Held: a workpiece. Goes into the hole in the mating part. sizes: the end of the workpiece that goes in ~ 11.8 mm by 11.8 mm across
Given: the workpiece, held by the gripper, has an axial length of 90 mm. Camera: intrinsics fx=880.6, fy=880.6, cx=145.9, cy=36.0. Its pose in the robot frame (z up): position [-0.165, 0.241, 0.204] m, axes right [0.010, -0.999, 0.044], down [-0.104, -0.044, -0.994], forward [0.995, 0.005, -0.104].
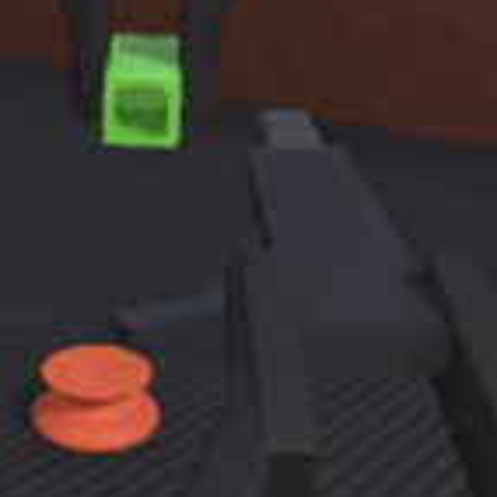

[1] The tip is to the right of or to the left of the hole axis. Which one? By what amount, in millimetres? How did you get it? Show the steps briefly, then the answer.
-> Tip at (281, 133), hole at (141, 111)
Gap along the axis ≈ 0.4 mm
Pushed straight in, it lands at (280, 132)
Its miss has a component of 134.8 px to the right
Scale that way ≈ 4.25 px/mm
Offset = 134.8 / 4.25 = 31.7 mm
Answer: right, 31.7 mm
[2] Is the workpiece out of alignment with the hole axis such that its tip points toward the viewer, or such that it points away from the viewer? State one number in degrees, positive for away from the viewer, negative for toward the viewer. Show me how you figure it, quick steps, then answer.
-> If it were straight, the workpiece would be seen about 23° from end-on
It's seen about 20° from end-on
Its tail end leans 23 - 20 = 3° toward the viewer, so its tip points away from the viewer
Answer: 3
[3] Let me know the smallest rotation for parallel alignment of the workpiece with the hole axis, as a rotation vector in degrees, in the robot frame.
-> [0, -3, 0]
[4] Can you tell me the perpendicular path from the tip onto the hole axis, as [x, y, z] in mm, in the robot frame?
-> [-0.6, 33.1, 3.6]
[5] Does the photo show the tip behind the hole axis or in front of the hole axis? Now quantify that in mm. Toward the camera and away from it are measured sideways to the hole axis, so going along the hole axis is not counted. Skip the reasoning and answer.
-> behind, 10.3 mm
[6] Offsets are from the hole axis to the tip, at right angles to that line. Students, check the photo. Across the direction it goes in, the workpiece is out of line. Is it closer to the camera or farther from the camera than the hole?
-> Farther
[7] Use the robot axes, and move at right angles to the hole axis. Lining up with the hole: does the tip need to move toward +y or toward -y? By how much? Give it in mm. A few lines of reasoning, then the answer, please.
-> Move to the right ≈ -31.7 mm, along [-0.03, -0.98, 0.20]
Move away from the viewer ≈ -10.3 mm, along [0.16, -0.20, -0.97]
y: -31.7 × -0.98 + -10.3 × -0.2 = 33.1 mm
Answer: +y, 33.1 mm
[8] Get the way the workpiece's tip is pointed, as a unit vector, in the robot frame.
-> [0.99, 0.00, 0.12]
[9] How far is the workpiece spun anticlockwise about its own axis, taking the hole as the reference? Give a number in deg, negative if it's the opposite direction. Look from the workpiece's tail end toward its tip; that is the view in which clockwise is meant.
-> 2
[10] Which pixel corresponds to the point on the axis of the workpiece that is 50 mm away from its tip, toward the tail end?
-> (318, 223)
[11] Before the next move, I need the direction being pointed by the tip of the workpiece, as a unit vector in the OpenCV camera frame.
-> [0.01, -0.22, 0.98]
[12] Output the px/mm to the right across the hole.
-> 4.2
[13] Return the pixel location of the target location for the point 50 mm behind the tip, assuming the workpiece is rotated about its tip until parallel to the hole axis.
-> (317, 234)
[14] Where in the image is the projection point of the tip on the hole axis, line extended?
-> (141, 112)
